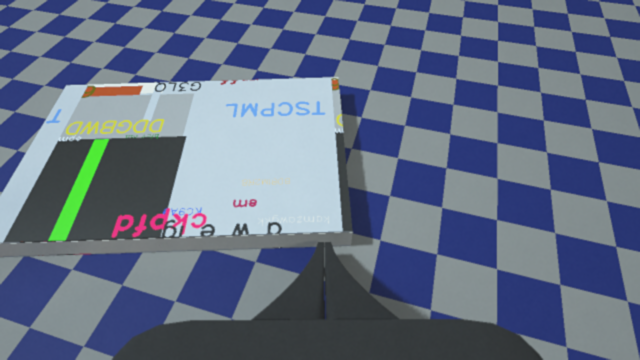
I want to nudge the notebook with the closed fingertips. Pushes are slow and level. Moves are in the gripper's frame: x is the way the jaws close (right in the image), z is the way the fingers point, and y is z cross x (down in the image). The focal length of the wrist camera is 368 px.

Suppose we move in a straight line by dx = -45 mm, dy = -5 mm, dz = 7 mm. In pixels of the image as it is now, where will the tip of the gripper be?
(218, 235)

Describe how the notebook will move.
It slides along with almost no turn.

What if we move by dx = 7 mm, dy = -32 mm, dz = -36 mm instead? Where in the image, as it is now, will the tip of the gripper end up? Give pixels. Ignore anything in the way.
(349, 212)

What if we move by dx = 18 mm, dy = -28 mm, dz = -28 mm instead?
(383, 217)
